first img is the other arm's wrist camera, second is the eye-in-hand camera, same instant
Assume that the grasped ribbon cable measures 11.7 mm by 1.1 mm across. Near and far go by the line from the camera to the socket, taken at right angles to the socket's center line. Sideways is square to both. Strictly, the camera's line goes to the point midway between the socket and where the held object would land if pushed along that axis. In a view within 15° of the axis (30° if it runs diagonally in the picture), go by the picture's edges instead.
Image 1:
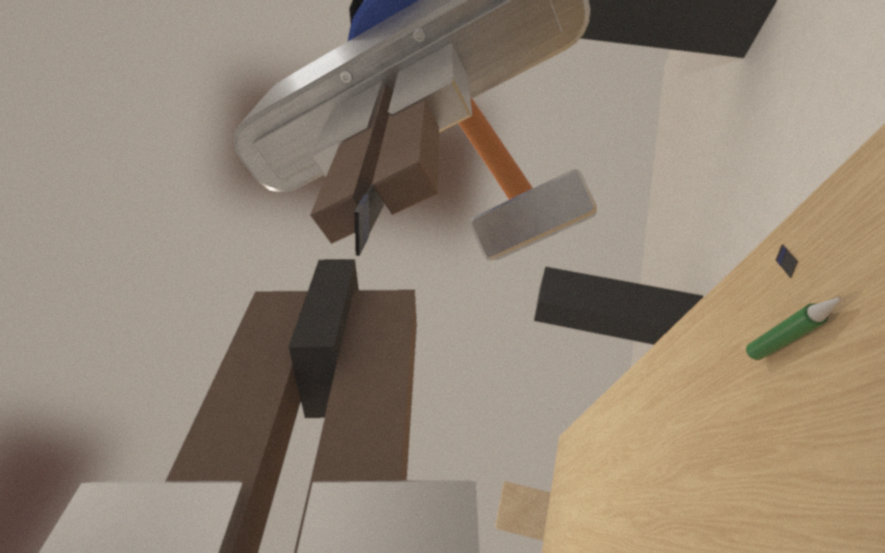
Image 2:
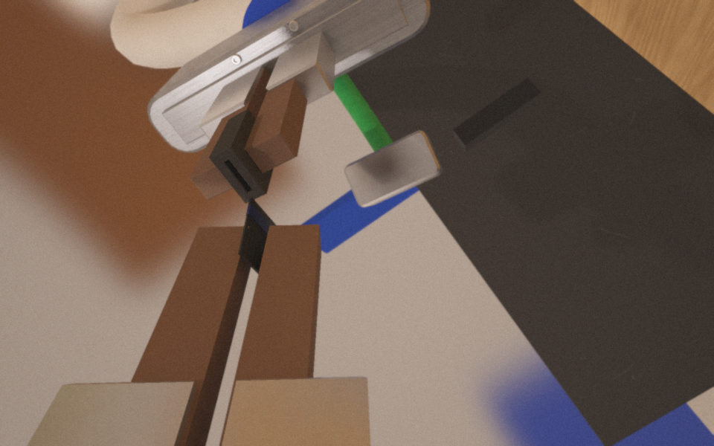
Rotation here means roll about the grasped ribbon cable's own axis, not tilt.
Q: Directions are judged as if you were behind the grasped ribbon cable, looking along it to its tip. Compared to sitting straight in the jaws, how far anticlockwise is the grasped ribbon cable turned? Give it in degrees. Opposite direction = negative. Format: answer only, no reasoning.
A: 31.2
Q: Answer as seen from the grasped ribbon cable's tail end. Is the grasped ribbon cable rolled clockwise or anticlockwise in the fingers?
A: Anticlockwise
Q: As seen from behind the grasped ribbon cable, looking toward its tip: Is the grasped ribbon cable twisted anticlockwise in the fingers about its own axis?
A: Yes
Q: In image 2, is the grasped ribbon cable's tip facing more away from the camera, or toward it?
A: Away
